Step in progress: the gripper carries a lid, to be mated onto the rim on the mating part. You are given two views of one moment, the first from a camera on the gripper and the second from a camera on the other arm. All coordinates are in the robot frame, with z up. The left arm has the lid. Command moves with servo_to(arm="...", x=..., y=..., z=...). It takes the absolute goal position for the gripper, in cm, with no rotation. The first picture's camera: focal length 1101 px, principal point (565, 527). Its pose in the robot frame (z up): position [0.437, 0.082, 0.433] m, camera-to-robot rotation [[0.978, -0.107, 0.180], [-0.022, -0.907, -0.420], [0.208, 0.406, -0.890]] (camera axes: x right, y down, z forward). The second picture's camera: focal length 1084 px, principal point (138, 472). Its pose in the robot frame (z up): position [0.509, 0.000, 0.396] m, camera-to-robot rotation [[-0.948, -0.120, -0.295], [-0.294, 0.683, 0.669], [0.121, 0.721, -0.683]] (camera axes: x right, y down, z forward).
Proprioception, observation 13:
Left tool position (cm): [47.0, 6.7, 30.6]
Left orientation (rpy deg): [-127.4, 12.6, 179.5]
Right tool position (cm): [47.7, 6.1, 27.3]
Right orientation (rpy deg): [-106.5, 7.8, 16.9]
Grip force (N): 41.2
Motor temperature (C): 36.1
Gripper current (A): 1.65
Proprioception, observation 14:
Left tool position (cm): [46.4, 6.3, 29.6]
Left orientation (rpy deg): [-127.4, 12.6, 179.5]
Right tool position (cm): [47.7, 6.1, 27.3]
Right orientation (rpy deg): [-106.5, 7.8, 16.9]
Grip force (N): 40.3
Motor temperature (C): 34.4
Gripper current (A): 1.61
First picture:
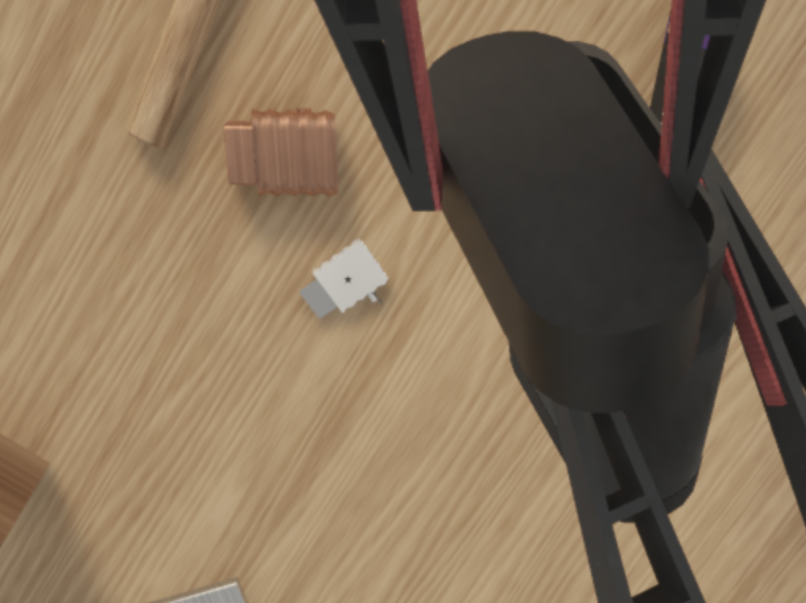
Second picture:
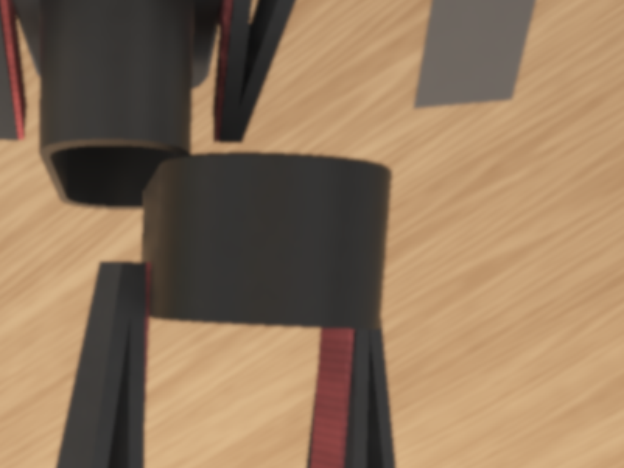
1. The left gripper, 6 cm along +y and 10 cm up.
servo_to(arm="left", x=46.4, y=12.3, z=39.6)

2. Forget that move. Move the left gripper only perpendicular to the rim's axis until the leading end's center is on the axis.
servo_to(arm="left", x=47.4, y=7.5, z=28.4)

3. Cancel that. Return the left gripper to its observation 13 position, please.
servo_to(arm="left", x=47.0, y=6.7, z=30.6)
